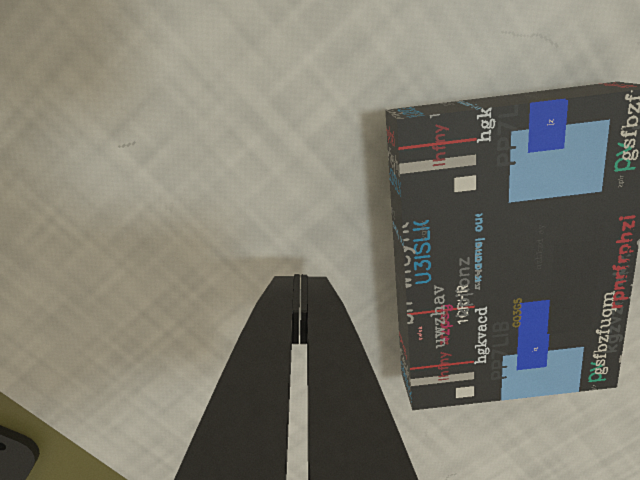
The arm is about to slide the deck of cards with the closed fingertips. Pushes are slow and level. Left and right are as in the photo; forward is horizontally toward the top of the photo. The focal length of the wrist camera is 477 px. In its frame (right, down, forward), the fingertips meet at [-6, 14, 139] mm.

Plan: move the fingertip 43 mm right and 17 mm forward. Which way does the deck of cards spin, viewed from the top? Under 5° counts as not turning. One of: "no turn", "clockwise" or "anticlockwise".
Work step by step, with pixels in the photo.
The push goes from [300, 289] to [451, 232].
In the photo, it goes mostly right.
The center of mass is at [508, 256]. Projected to the push's height, it's at [514, 263].
The push's line passes above the center of mass.
Pushing right, above the center of mass, turns it clockwise.
Answer: clockwise

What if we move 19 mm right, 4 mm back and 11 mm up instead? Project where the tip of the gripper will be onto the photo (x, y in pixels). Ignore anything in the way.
[370, 320]

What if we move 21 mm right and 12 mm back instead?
[369, 321]
